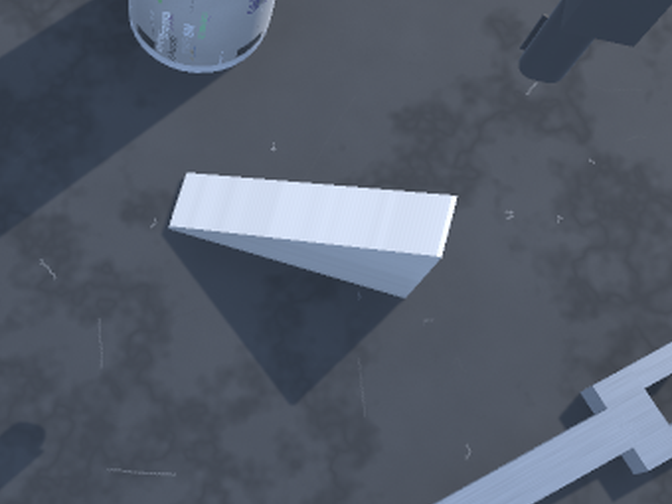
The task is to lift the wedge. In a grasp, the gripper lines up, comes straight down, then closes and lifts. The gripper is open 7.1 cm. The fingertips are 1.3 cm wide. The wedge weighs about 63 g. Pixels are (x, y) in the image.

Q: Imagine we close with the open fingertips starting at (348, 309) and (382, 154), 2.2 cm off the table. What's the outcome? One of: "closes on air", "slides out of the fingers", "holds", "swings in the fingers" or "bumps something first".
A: holds
